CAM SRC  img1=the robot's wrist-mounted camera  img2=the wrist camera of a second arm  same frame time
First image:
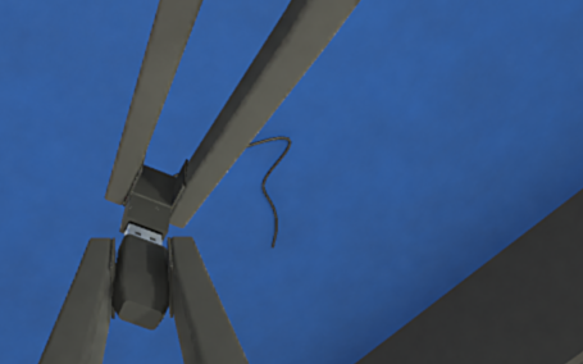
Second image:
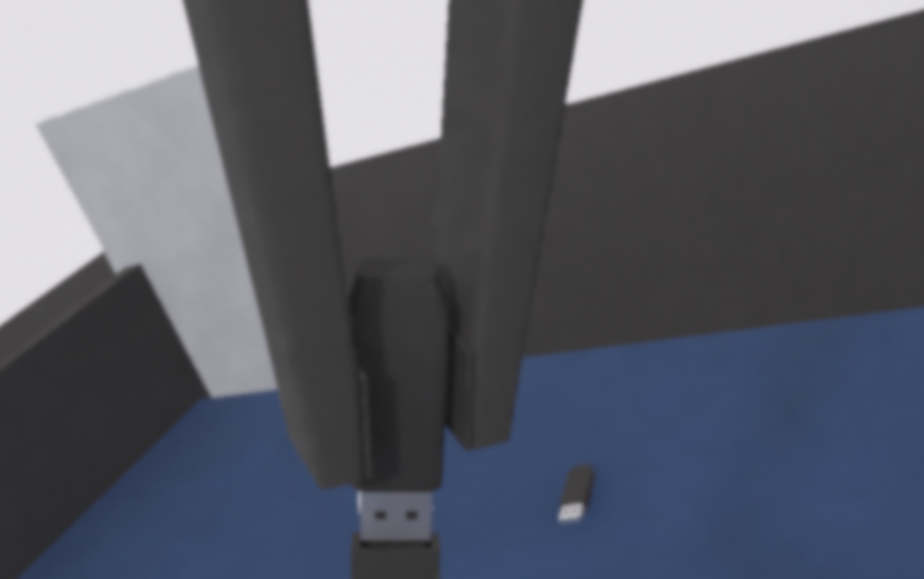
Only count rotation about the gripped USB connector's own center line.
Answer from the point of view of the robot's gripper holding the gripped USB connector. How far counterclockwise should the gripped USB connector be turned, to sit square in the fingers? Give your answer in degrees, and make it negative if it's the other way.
+23
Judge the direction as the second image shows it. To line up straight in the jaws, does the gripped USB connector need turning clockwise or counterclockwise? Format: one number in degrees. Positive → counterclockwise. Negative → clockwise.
+23
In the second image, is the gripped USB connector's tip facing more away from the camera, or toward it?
away
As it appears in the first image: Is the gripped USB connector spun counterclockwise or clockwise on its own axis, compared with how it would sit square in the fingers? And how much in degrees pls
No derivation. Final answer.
23 deg clockwise
